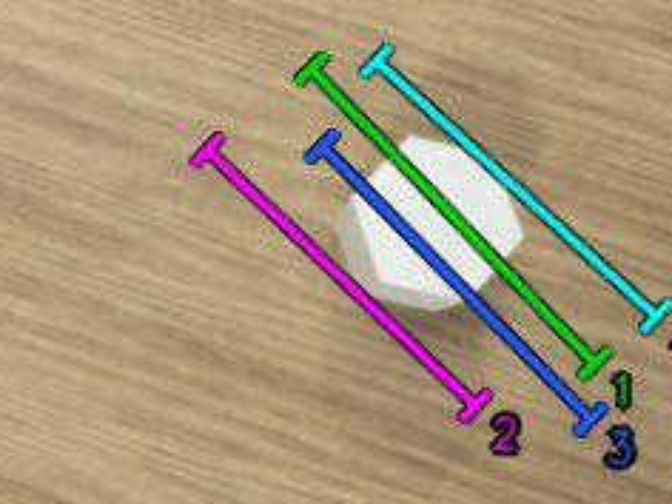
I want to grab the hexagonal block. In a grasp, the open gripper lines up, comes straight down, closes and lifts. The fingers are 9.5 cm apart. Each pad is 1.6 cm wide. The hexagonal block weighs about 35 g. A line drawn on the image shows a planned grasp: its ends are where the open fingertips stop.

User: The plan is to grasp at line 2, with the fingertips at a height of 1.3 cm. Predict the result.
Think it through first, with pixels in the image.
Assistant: Open fingertips: (207, 150) and (475, 405)
Way in: clear.
The fingers overlap it by 2.0 cm from their tips.
They only catch its edge, so the first finger pushes it aside.
Answer: A finger catches its edge, and pushes it aside.
